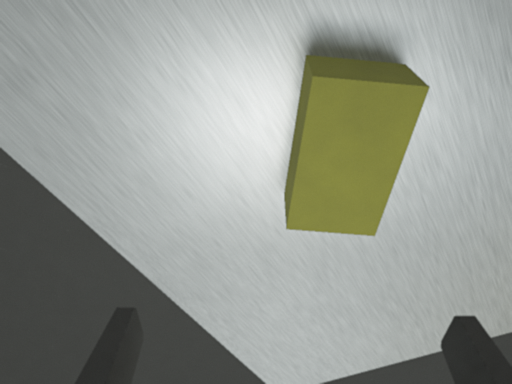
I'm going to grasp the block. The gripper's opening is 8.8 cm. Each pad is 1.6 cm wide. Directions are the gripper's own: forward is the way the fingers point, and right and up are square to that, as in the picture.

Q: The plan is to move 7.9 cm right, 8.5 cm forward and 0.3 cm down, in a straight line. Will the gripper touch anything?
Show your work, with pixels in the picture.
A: Path of the gripper's tip: (292, 325) to (446, 177)
Height above the table: 16.7 cm to 8.3 cm
Nothing is in the way.
Answer: No
